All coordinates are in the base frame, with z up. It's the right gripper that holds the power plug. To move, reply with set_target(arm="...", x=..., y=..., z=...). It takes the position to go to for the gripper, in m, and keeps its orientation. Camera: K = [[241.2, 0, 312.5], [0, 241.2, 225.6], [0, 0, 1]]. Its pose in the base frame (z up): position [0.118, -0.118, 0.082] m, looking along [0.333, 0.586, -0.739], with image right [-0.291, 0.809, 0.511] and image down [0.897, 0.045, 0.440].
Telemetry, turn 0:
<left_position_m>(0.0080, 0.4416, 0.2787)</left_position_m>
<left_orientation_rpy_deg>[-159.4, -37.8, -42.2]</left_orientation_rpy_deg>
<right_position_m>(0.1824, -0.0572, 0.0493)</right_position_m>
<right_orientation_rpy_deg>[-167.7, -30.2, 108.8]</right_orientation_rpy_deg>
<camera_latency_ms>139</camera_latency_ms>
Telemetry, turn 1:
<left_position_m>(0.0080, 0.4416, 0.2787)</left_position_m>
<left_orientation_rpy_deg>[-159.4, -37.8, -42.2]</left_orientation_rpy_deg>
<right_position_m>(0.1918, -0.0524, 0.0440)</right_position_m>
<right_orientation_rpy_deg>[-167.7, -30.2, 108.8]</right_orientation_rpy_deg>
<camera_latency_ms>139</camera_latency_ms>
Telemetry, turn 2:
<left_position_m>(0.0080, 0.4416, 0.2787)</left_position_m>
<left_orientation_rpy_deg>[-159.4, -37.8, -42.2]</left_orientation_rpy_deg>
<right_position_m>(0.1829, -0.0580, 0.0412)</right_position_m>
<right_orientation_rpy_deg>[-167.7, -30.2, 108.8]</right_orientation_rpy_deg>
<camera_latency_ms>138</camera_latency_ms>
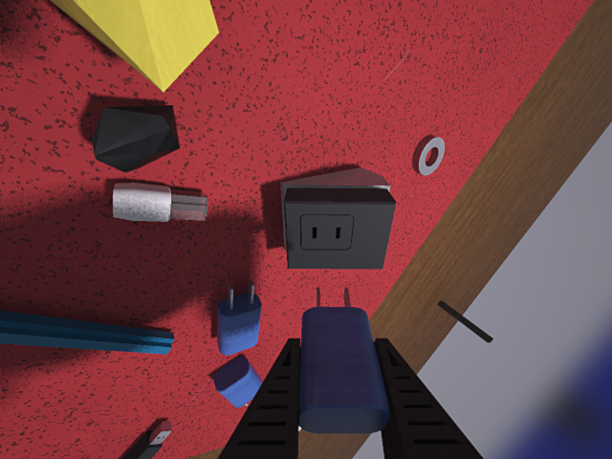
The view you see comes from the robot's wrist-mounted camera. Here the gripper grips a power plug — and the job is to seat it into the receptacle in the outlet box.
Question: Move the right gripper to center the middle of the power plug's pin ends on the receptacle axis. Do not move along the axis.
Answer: set_target(arm="right", x=0.1704, y=-0.0638, z=0.0404)
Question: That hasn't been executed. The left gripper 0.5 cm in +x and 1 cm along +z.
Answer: set_target(arm="left", x=0.0130, y=0.4416, z=0.2887)
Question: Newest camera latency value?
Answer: 138 ms
